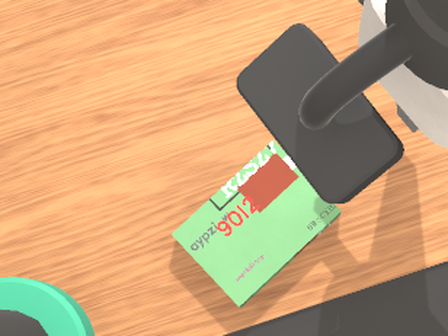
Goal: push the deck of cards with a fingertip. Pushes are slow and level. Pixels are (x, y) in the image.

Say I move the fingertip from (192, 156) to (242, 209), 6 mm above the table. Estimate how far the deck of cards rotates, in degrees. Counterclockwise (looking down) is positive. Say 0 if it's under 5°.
0
